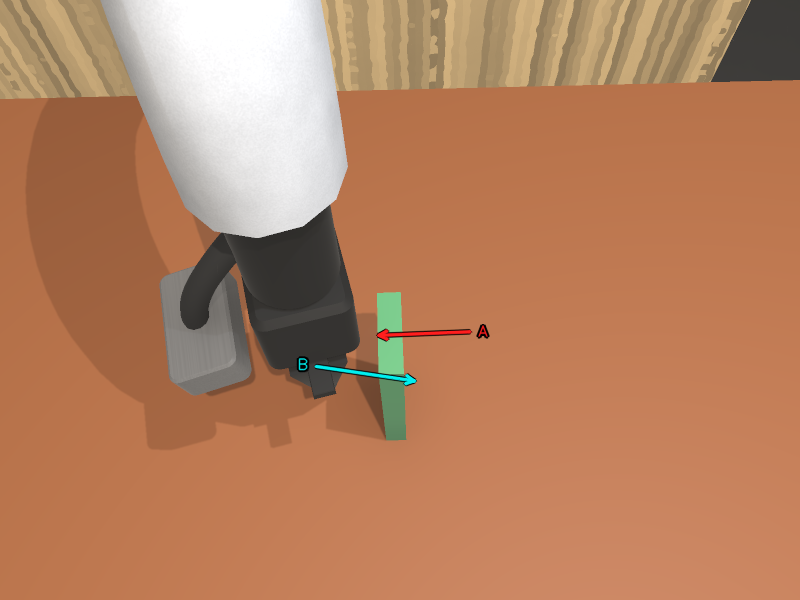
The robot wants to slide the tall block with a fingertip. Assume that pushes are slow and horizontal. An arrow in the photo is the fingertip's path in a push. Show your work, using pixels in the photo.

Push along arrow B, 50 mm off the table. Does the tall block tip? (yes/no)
Center of mass: (392, 373)
Path: (316, 366) to (414, 380)
The push is 50 mm up, and the edge of the base is 7 mm past the center of mass.
Tipping takes table friction over about 0.1, and most tables have more.
Answer: yes
